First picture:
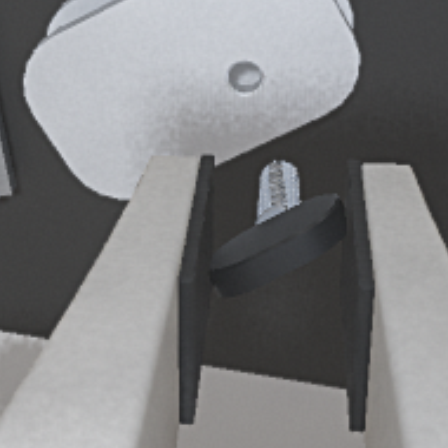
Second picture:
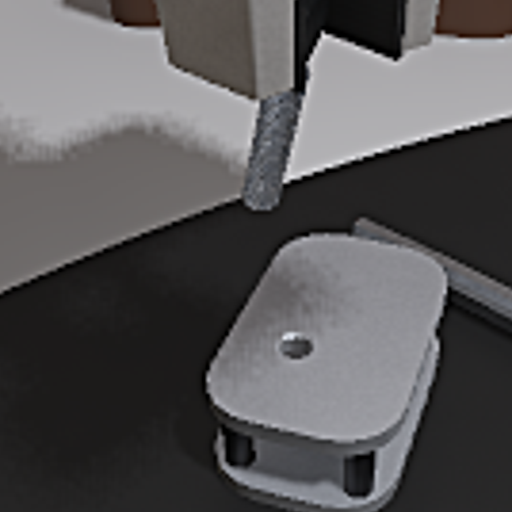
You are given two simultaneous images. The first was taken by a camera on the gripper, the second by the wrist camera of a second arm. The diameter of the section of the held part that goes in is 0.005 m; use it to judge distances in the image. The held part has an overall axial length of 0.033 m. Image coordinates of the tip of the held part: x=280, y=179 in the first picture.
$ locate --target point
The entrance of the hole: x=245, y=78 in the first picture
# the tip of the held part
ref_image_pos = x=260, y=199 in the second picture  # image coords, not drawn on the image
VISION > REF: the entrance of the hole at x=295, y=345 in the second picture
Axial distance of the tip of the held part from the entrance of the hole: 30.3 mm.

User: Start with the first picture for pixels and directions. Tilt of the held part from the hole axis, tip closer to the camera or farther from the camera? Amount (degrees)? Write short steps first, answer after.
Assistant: If it were straight, the held part would be seen about 31° from end-on
It's seen about 13° from end-on
Its back end leans 31 - 13 = 18° closer to the camera, so its tip points farther from the camera
So: 18 degrees farther
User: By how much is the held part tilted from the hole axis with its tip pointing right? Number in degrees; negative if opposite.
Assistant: 1
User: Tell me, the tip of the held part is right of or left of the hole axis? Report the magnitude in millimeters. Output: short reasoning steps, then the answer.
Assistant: Tip at x=280, y=179, hole at x=245, y=78
Gap along the axis ≈ 30.3 mm
Pushed straight in, it lands at x=281, y=78
Its miss has a component of 36.0 px right
Scale that way ≈ 6.41 px/mm
Offset = 36.0 / 6.41 = 5.6 mm
So: 5.6 mm right
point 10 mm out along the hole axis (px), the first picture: x=242, y=107
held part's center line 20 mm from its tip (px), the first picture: x=278, y=222
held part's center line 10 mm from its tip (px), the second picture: x=272, y=144
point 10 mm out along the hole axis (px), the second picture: x=294, y=297
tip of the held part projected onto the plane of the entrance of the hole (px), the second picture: x=270, y=362
